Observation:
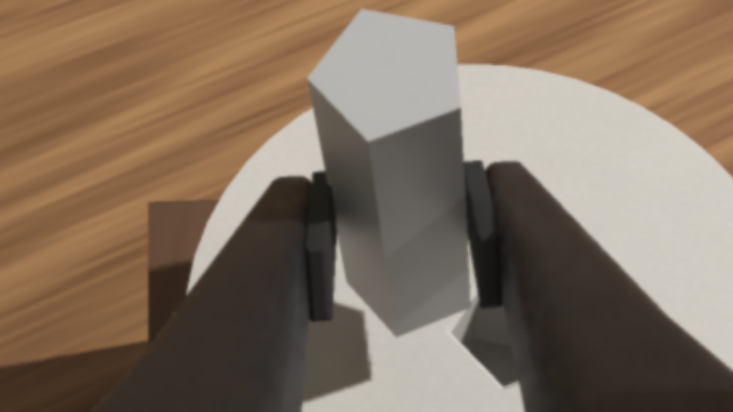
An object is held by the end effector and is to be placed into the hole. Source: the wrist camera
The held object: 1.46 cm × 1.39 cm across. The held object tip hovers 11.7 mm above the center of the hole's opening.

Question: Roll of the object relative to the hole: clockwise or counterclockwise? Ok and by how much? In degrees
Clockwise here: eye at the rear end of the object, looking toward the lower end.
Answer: clockwise, 2°
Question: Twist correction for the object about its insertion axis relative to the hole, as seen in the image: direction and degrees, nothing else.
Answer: counterclockwise 2°
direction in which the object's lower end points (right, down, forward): [-0.02, 0.57, 0.82]
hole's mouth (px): (515, 326)
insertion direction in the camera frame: [-0.16, 0.63, 0.76]
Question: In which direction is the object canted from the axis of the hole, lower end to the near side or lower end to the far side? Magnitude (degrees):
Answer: far side, 6°
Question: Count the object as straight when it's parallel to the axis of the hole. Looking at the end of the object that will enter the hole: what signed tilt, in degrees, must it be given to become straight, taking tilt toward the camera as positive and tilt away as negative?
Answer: 6°
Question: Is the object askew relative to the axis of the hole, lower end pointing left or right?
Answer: right
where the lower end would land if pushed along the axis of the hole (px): (404, 325)
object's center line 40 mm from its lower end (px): (392, 92)
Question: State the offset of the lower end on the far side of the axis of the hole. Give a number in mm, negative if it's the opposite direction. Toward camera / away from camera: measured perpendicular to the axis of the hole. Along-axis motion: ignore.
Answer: -3.5
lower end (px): (413, 276)
